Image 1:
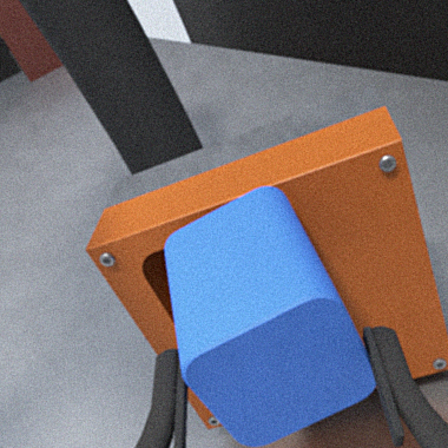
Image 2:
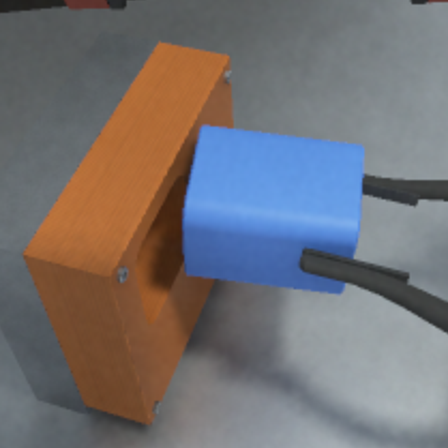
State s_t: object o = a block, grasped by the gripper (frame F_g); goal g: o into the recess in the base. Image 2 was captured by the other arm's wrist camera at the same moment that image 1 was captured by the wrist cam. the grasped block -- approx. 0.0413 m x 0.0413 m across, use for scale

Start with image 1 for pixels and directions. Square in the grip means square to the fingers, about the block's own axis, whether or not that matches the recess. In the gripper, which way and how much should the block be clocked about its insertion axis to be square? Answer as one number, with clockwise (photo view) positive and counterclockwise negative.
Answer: 20°

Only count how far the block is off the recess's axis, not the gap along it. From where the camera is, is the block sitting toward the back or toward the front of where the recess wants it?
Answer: front

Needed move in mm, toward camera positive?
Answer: -17.1 mm

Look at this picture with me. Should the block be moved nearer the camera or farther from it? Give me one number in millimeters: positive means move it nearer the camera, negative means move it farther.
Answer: -17.1 mm

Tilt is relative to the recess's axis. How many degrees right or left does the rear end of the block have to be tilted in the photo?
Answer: 12° left.

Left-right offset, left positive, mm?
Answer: -8.3 mm

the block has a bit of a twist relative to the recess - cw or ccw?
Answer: ccw
